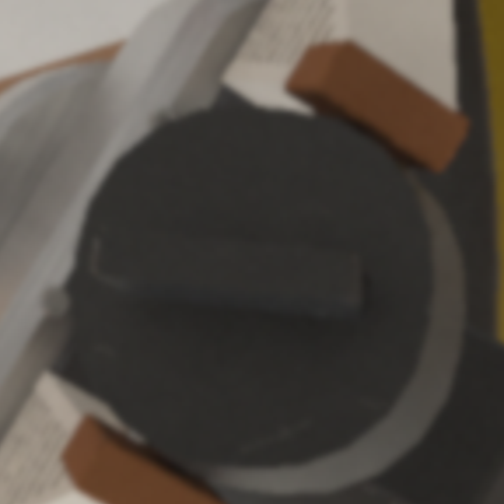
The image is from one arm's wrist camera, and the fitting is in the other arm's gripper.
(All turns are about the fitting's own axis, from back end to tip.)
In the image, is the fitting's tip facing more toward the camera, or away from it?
toward
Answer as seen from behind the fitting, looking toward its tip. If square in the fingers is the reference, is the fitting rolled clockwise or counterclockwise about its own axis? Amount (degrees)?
clockwise, 25°
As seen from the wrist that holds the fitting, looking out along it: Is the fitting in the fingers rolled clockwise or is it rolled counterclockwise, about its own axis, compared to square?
clockwise
